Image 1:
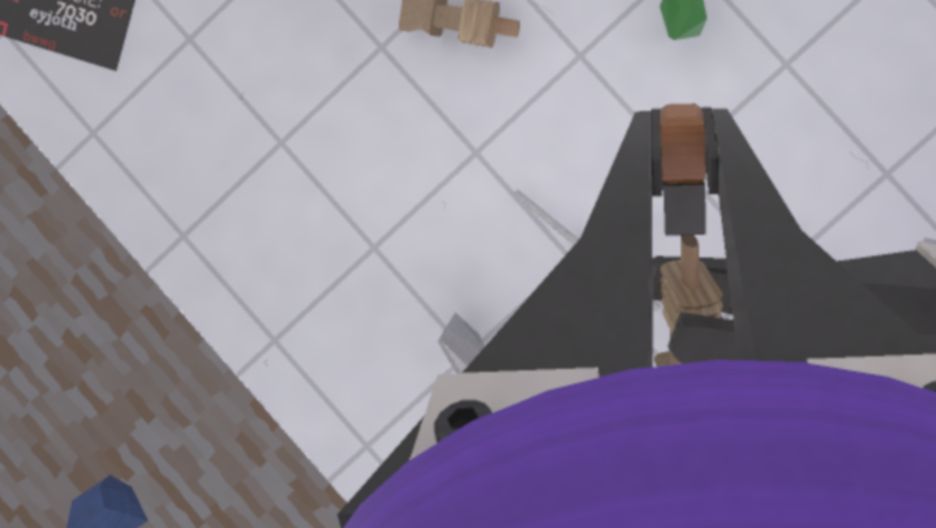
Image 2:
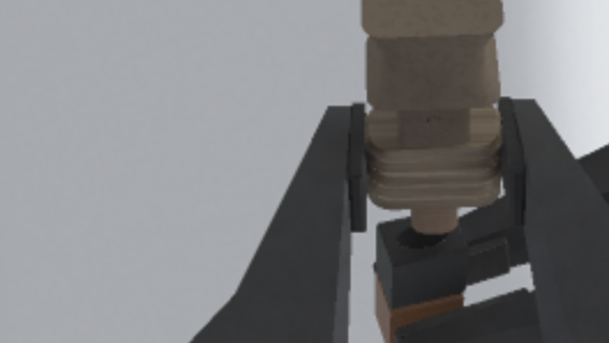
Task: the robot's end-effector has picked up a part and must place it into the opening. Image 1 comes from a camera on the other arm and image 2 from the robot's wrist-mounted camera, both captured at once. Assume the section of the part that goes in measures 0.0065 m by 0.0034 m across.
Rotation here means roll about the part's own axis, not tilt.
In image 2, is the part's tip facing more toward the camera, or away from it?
Away
